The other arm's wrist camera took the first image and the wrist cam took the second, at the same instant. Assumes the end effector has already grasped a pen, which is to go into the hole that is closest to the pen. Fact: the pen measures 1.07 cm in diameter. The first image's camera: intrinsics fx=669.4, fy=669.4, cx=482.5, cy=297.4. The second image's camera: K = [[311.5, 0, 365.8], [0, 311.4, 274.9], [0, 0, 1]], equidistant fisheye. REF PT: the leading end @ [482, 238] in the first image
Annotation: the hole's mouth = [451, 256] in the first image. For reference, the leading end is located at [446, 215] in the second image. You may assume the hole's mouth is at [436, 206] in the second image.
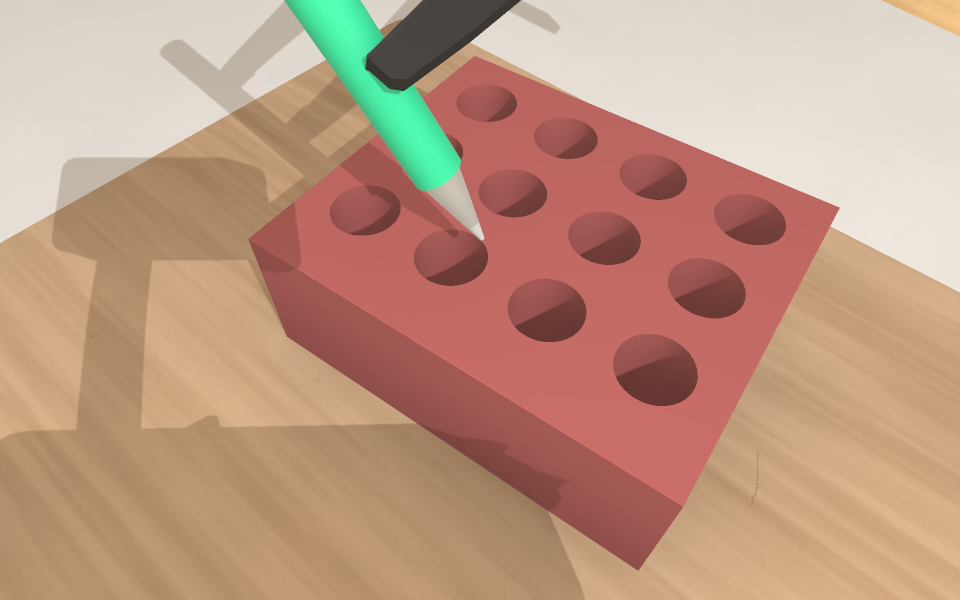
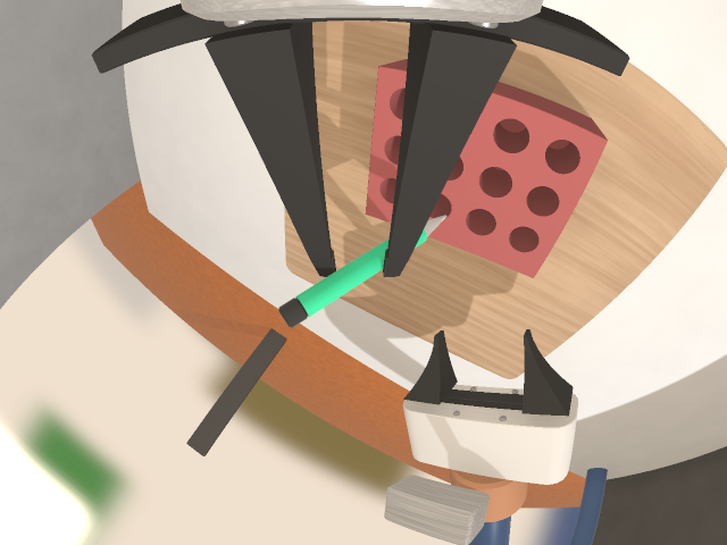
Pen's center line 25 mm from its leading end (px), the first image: [424, 152]
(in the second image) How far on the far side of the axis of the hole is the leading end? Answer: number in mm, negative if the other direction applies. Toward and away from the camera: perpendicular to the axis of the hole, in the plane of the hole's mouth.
-3.3
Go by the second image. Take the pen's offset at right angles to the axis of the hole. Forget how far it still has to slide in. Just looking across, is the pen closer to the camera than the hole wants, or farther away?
closer
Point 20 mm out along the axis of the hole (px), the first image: [448, 194]
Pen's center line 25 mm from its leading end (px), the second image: [411, 237]
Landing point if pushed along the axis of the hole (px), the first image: [481, 264]
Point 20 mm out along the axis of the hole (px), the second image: [426, 225]
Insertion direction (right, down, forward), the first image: [-0.01, 0.60, 0.80]
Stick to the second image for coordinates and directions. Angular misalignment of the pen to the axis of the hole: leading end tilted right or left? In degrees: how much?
Right, 25°
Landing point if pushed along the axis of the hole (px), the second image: [449, 207]
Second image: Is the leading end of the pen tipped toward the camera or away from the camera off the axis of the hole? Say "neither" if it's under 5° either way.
Toward
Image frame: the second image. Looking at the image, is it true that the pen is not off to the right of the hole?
No
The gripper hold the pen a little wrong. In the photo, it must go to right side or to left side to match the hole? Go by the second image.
Left side
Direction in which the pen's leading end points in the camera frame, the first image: [0.46, 0.63, 0.63]
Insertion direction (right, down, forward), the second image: [0.43, -0.65, 0.62]
